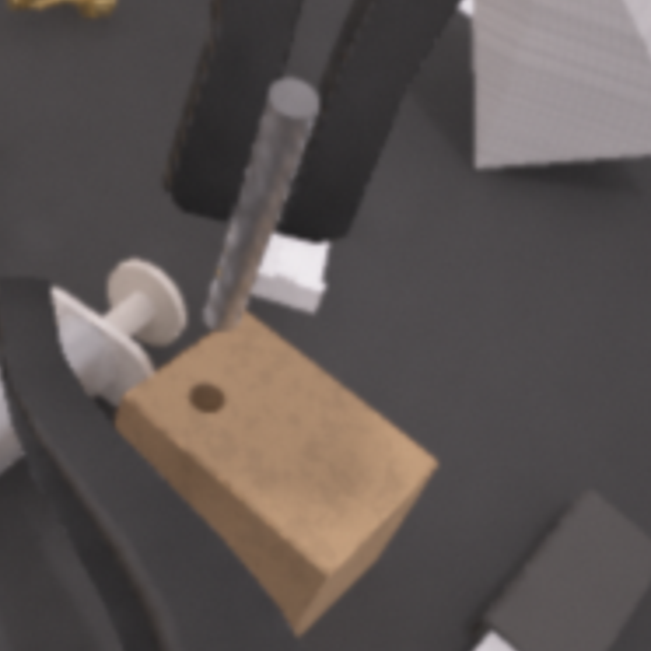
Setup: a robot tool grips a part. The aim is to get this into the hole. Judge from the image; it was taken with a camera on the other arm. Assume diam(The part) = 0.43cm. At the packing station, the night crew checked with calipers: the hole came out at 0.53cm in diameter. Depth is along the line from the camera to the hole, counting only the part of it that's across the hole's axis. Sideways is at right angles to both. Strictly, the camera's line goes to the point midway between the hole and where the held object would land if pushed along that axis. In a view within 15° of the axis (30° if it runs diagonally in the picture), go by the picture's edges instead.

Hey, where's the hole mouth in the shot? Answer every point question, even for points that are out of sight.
(207, 398)
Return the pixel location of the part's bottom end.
(222, 316)
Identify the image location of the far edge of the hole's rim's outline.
(211, 384)
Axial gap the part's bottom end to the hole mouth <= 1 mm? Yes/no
no
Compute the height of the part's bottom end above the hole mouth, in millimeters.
21.4 mm
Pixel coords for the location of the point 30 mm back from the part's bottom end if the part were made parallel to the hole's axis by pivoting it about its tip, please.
(282, 96)
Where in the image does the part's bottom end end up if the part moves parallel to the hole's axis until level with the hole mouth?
(186, 430)
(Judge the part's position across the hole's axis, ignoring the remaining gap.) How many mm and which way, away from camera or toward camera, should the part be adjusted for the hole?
6.5 mm away from the camera.
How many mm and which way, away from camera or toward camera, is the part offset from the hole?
6.5 mm toward the camera.
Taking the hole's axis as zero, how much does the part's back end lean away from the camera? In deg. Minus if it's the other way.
-16
